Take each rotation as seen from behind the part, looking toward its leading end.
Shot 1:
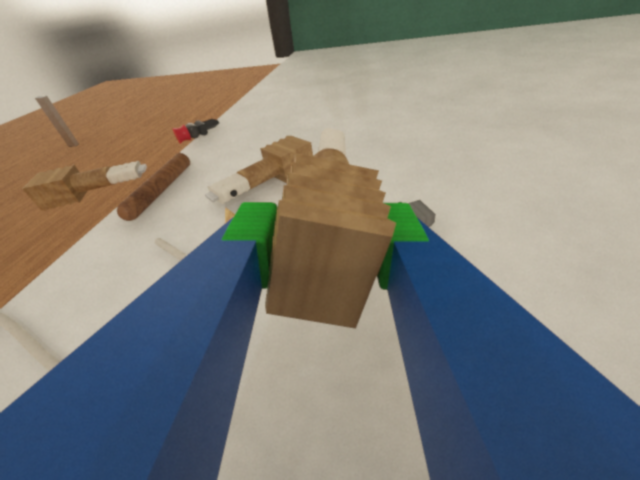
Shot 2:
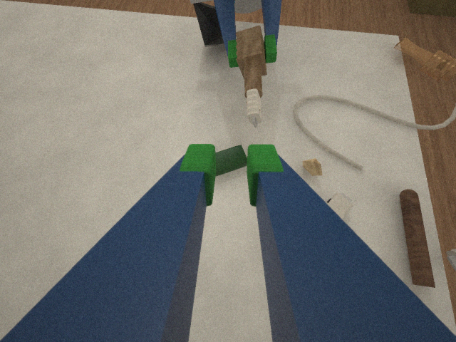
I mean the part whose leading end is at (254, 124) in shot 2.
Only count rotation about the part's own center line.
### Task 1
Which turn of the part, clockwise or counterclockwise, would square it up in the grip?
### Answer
counterclockwise
